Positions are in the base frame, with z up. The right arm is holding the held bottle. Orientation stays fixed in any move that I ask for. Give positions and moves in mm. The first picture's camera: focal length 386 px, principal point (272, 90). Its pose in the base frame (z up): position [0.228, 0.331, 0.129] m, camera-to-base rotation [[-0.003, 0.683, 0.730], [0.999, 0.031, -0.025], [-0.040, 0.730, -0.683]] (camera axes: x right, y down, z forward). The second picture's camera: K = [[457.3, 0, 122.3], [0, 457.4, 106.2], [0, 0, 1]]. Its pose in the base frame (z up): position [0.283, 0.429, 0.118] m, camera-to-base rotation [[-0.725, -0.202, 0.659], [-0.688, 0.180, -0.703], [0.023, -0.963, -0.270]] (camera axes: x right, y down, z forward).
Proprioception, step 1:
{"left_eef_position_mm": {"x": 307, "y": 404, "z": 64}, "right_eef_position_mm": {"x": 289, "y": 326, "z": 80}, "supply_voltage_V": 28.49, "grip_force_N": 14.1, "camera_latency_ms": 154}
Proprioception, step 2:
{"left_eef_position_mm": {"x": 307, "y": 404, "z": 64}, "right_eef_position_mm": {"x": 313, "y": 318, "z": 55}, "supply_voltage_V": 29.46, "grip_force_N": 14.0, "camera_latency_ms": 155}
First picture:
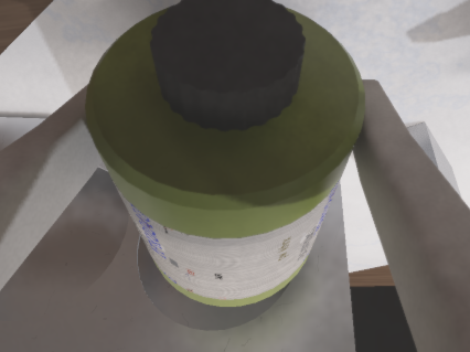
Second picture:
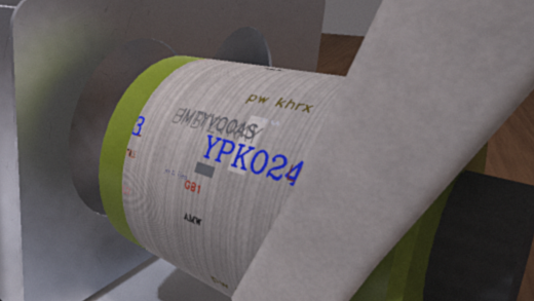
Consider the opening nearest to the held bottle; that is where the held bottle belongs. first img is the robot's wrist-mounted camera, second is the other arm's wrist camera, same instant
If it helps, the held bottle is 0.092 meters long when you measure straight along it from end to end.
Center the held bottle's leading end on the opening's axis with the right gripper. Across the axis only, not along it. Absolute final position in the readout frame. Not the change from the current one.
{"x": 313, "y": 311, "z": 56}
